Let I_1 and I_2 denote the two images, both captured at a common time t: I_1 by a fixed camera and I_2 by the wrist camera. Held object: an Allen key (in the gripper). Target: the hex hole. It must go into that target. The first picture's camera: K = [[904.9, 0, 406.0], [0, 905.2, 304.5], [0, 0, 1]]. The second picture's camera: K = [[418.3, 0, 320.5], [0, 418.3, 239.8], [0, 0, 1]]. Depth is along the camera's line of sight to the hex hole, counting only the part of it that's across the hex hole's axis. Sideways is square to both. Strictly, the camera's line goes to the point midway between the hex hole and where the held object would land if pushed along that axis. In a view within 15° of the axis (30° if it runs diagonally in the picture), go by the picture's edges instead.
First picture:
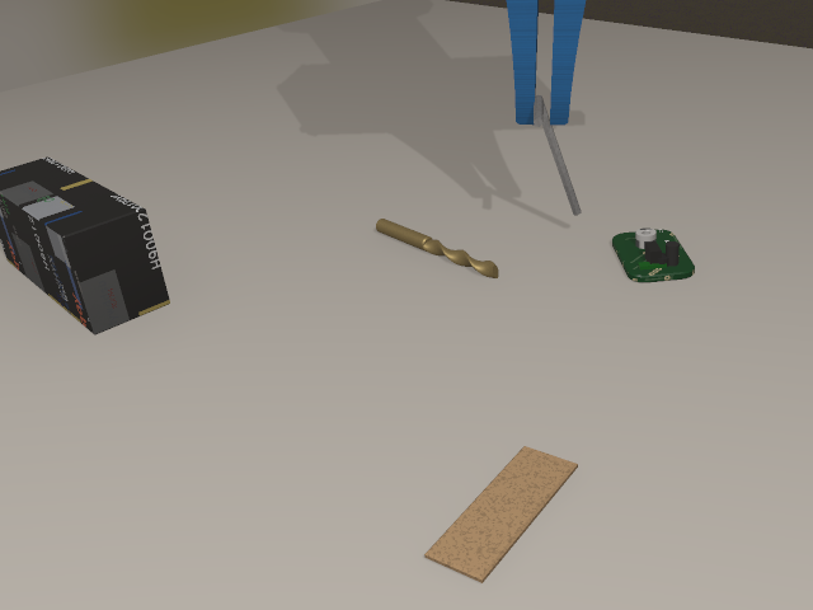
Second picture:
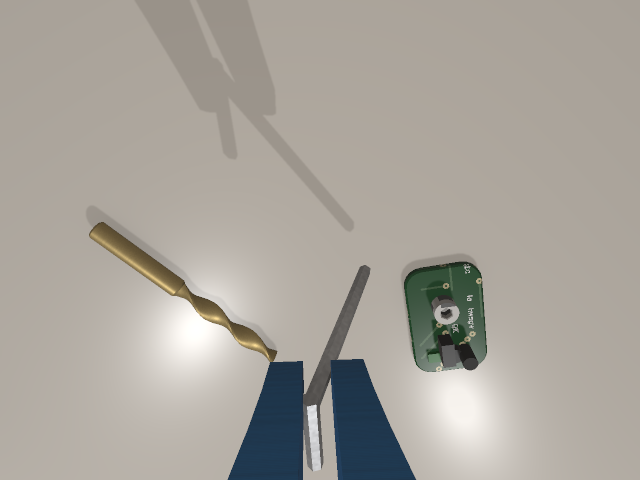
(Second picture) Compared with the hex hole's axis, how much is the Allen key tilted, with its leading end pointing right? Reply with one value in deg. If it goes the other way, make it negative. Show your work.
Leading end at (365, 269)
50 mm back along its center line: (311, 403)
If it were straight, that would be at (381, 381)
The difference has a component of 76.7 px left
At about 5.24 px/mm, that's 76.7 / 5.24 = 14.6 mm
Its back end leans asin(14.6 / 50) = 17° that way, so its leading end points right
Answer: 17
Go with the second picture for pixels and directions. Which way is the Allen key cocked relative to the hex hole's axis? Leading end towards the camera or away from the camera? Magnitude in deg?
towards, 3 degrees
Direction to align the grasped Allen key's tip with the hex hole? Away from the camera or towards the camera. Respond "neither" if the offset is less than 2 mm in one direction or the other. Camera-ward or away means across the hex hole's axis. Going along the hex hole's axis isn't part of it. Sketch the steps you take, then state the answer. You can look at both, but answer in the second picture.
The second picture: leading end at (365, 269), hex hole at (446, 313)
The first picture: leading end at (577, 213), hex hole at (645, 232)
Let g be the gap along the axis, d the offset away from the second picture's camera, and s the offset to the right in the second picture
s ≈ -18.8 mm
In the second picture it looks -20.4 mm out along the axis: 0.54 g + 0.84 d + 0.11 s = -20.4
In the first picture it looks 7.5 mm out along the axis: 0.91 g - 0.38 d + 0.16 s = 7.5
Solving: g = 1.9 mm, d = -23.1 mm
Answer: away
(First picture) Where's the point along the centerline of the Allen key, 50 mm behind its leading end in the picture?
(539, 102)
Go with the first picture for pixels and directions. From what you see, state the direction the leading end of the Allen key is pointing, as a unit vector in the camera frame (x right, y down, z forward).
[0.38, 0.76, 0.53]
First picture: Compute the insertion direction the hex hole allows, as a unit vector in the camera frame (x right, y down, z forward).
[0.11, 0.87, 0.47]
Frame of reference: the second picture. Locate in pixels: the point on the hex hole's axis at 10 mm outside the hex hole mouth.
(455, 331)
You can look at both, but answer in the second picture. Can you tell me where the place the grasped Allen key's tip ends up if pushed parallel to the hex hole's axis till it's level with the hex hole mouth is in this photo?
(364, 266)
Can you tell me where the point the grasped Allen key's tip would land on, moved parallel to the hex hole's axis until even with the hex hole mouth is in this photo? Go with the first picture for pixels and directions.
(577, 217)
